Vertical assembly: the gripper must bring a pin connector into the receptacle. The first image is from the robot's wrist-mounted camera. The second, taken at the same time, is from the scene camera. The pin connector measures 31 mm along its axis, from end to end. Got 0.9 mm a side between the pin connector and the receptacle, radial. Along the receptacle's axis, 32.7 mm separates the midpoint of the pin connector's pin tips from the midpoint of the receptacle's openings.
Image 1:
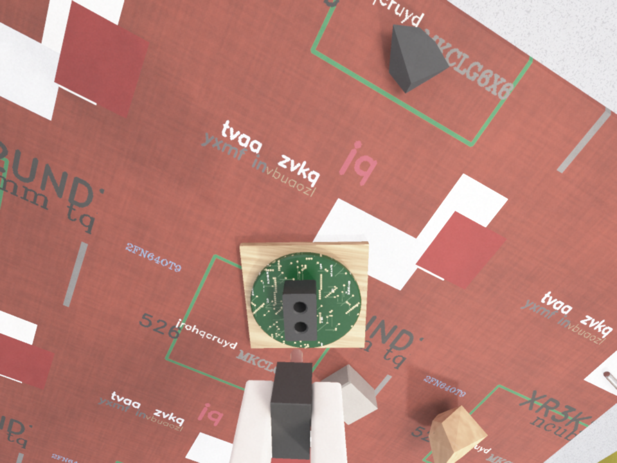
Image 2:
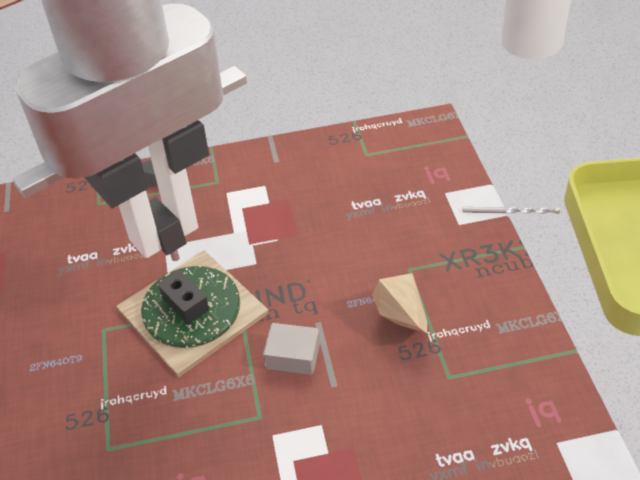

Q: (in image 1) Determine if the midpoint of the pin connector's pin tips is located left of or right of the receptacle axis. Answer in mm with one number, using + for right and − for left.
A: -0.1
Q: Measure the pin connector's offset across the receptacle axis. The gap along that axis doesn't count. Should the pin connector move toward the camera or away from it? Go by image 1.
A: away
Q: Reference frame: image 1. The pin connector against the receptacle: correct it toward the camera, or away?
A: away
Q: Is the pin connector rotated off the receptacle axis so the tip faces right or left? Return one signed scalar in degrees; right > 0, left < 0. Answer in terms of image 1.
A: 1
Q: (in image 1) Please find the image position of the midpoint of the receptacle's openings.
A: [300, 318]
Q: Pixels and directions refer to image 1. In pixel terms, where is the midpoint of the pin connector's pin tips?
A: [296, 365]
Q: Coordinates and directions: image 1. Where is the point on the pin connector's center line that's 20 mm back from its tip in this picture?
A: [293, 405]
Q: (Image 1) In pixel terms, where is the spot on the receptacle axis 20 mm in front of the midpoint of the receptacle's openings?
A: [298, 346]
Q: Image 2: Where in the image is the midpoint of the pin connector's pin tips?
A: [170, 252]
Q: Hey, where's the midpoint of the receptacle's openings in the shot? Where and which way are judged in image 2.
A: [181, 290]
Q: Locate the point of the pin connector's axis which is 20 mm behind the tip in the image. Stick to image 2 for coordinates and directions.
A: [162, 228]
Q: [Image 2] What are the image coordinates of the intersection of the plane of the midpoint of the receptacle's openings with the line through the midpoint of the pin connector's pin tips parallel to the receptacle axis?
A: [180, 289]
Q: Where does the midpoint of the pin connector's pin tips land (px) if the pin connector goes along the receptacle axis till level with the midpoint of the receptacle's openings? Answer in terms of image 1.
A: [300, 316]
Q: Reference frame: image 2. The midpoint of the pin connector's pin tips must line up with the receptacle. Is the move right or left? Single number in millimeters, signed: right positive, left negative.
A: 0.4
